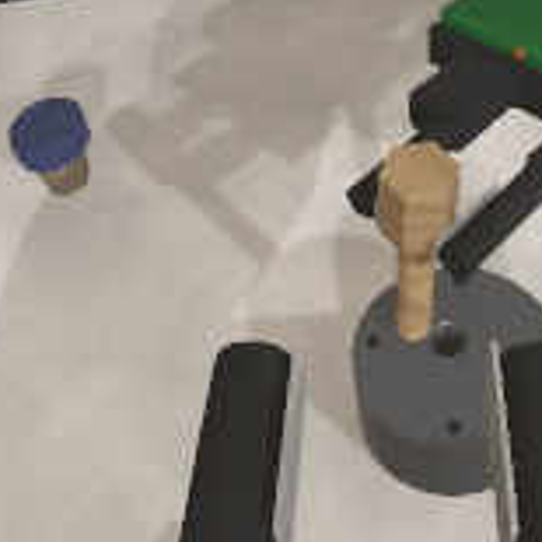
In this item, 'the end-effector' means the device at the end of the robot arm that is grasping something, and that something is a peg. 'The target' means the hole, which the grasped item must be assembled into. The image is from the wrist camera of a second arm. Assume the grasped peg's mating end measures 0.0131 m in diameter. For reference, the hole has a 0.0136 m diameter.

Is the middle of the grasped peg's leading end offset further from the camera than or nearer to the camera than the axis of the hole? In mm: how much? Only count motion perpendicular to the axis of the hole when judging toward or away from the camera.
further, 5.3 mm
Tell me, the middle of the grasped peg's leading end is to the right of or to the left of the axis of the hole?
left
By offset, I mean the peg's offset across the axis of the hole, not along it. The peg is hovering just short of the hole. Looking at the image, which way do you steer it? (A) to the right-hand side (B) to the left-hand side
A
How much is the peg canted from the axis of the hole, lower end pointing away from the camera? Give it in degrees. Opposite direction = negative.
+1
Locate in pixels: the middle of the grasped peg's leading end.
(413, 325)
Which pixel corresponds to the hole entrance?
(447, 339)
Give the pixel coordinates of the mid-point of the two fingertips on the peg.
(405, 233)
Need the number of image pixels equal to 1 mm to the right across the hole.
2.7
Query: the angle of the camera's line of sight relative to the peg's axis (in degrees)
31°
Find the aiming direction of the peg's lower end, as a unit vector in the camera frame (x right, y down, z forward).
[0.00, 0.59, 0.81]
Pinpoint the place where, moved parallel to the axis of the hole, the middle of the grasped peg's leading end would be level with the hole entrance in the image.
(413, 326)
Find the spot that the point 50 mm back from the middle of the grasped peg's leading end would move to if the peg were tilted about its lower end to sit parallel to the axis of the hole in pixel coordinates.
(413, 244)
